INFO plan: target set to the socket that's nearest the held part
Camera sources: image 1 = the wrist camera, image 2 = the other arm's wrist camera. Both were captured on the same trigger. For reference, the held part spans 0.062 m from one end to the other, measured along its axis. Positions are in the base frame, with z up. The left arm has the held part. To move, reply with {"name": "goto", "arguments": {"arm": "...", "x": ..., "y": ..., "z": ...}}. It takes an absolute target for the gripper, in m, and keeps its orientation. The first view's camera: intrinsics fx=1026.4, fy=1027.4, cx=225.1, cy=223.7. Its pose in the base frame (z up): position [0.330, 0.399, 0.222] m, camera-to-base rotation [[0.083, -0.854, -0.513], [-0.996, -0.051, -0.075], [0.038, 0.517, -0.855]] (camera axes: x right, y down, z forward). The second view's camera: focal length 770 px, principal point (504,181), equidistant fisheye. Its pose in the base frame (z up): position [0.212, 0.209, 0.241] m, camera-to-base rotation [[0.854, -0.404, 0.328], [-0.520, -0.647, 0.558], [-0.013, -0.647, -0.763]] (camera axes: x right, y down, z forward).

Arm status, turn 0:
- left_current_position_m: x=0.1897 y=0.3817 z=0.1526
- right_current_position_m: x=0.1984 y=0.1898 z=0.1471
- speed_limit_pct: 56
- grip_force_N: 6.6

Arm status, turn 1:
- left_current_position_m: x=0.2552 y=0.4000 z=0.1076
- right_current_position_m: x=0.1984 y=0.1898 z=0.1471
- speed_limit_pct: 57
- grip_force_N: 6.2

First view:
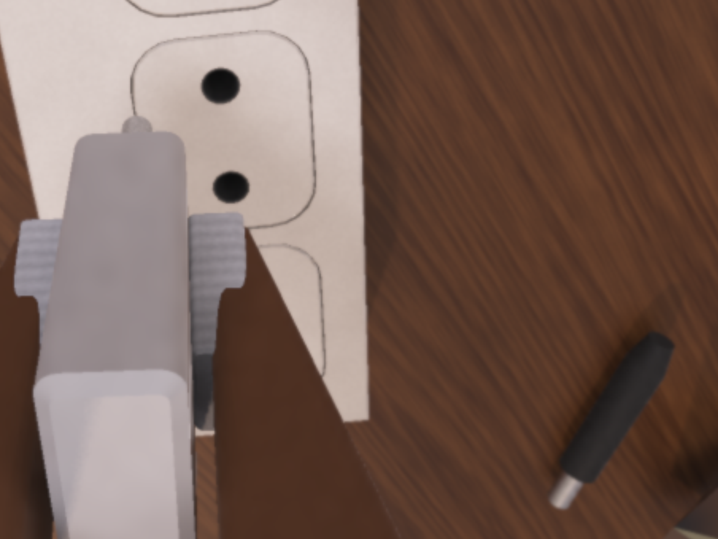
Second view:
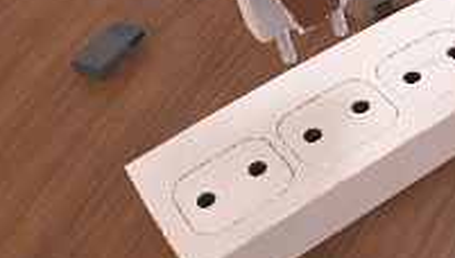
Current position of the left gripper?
x=0.2552 y=0.4000 z=0.1076
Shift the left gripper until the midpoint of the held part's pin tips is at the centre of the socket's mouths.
{"name": "goto", "arguments": {"arm": "left", "x": 0.2531, "y": 0.3864, "z": 0.0865}}
